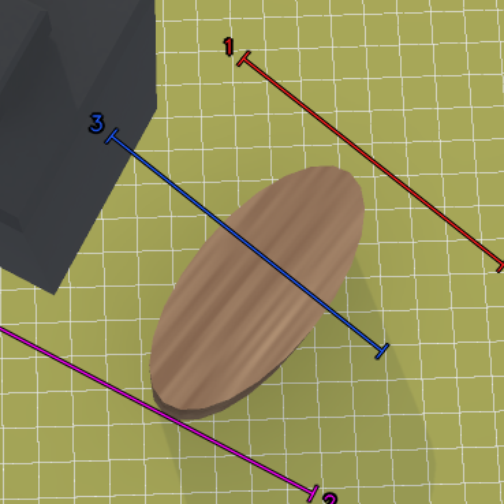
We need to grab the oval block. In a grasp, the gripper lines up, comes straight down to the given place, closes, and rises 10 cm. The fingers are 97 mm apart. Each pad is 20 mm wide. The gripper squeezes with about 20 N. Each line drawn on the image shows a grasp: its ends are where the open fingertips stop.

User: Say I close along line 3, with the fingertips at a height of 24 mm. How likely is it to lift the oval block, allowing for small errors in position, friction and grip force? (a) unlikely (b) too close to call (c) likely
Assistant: c
